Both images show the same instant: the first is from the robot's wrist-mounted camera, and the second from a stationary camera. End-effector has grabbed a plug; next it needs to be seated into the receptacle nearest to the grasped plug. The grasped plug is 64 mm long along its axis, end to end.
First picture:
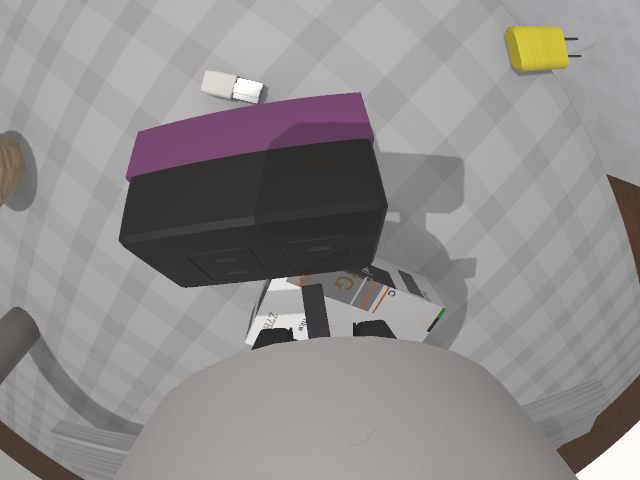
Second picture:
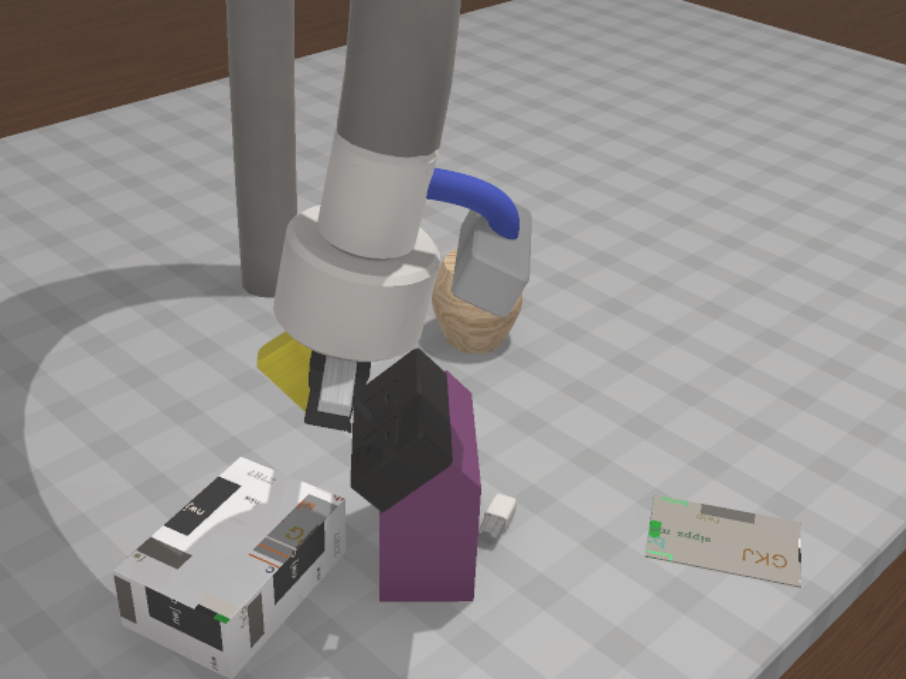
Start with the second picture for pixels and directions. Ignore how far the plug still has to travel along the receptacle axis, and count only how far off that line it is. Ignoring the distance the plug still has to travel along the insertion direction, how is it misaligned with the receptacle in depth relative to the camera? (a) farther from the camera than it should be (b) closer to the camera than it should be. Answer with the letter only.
a
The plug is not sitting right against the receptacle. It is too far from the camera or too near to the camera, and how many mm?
Too far from the camera, by 3 mm.
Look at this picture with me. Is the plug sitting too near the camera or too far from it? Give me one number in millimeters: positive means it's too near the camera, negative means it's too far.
-3 mm
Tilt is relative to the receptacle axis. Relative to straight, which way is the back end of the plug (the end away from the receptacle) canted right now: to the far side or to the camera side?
Camera side
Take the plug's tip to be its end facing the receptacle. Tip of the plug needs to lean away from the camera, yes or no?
No
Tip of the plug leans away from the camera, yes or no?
Yes
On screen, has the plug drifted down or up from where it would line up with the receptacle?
Up
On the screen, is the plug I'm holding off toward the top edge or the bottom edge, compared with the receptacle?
top
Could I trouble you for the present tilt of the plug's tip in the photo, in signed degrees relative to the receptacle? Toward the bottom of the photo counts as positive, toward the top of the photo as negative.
+2.9°
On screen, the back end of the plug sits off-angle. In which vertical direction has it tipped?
Up
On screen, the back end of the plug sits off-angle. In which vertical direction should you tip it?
Down
